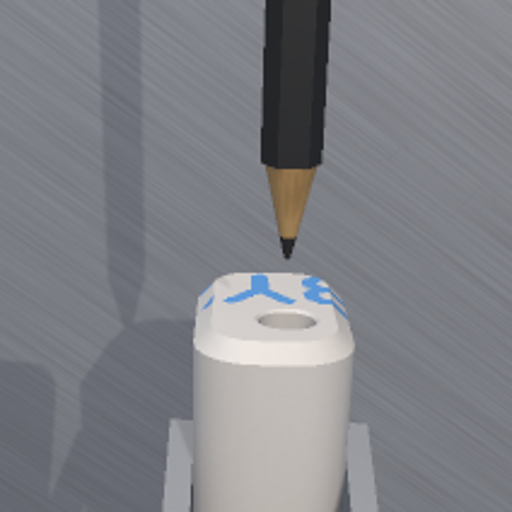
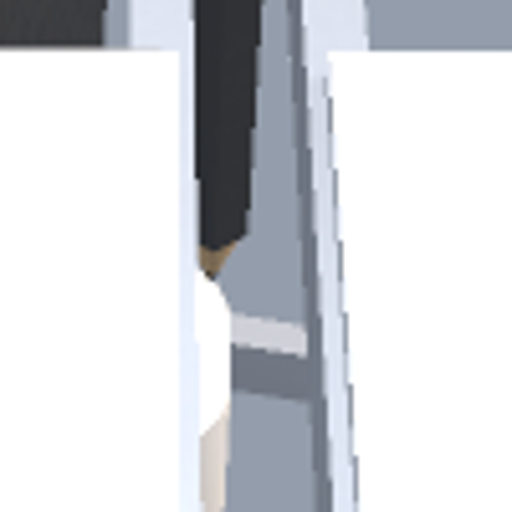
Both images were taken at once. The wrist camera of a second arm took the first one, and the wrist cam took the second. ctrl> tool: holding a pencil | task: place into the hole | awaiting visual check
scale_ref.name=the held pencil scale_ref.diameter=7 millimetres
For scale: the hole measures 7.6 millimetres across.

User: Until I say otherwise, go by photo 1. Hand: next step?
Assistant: Move the pencil 8.7 mm farther from the camera. Then push it straight in.
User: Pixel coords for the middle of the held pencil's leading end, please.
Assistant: (287, 258)
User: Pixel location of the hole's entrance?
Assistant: (287, 318)
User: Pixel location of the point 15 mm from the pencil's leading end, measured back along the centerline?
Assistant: (292, 126)
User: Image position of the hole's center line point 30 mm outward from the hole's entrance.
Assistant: (298, 74)
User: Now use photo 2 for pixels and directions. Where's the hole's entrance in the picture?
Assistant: (118, 320)
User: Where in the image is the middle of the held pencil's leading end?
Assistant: (210, 277)
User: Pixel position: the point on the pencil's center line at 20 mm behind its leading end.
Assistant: (215, 163)
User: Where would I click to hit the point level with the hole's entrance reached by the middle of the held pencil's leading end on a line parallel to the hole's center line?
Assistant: (208, 330)
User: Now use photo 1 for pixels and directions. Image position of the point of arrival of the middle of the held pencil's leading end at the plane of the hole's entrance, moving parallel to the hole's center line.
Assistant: (283, 341)
